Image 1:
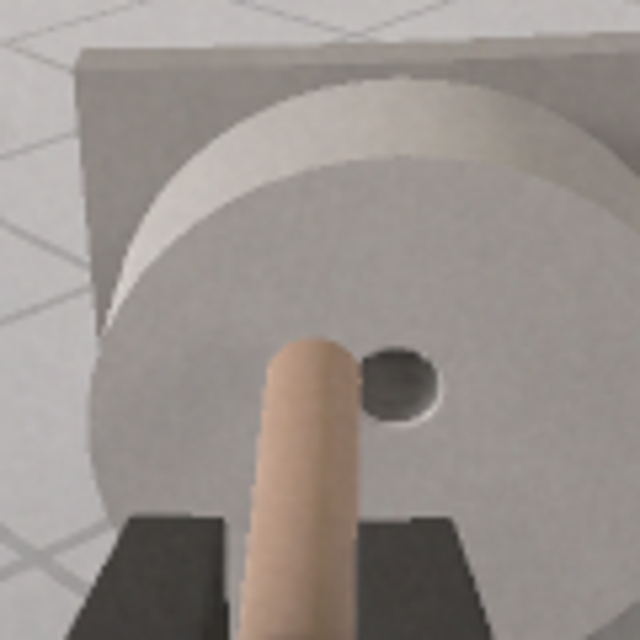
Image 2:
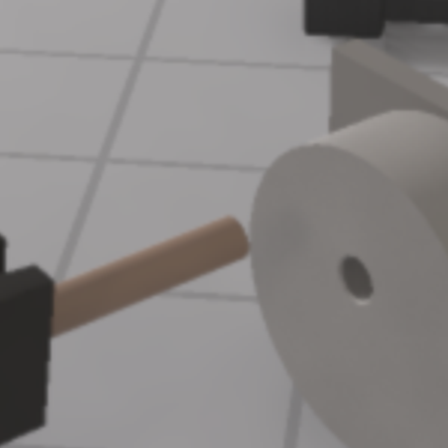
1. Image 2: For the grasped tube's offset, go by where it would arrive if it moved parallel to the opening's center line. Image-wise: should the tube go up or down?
Down

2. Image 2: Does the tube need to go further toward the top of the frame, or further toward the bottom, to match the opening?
Further toward the bottom

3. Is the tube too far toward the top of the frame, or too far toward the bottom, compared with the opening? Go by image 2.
Too far toward the top

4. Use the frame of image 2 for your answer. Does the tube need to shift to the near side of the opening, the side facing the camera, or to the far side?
far

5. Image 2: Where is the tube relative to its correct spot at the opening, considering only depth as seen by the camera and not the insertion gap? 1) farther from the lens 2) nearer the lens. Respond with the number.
2
